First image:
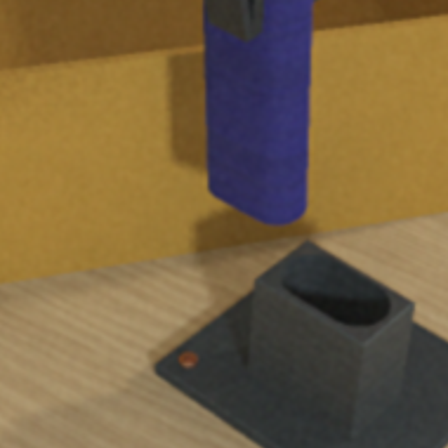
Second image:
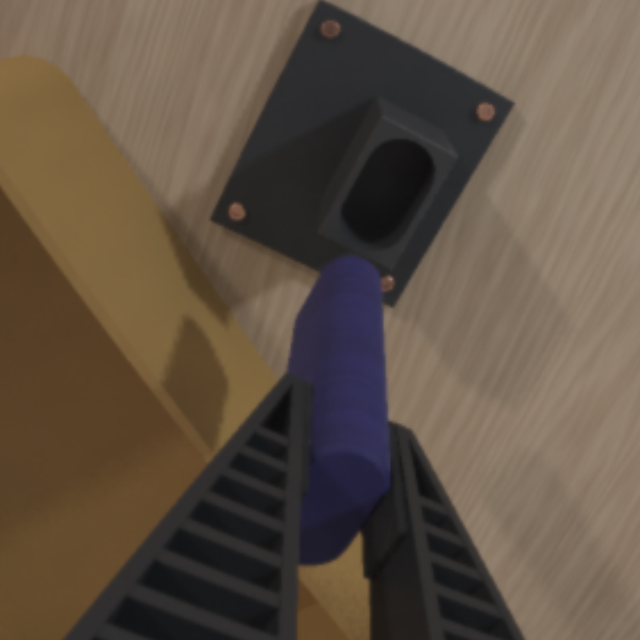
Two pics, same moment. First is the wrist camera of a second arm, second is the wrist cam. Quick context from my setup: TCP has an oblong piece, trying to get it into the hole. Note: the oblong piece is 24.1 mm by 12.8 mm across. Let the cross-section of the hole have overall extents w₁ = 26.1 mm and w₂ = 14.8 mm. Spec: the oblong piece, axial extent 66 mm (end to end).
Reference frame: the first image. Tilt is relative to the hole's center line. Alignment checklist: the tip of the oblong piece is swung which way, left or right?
right
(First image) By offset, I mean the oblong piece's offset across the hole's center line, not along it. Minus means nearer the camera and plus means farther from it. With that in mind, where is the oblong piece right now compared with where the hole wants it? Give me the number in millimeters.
+13.2 mm
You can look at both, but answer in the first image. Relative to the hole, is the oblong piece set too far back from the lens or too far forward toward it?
Too far back from the lens, 13.2 mm.
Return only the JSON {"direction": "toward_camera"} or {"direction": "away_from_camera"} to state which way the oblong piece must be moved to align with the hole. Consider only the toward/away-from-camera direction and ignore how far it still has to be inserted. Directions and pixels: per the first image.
{"direction": "toward_camera"}
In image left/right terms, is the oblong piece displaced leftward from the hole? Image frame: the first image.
Yes
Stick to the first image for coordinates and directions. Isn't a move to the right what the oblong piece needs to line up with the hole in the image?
Yes
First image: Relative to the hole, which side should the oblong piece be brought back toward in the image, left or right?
Right
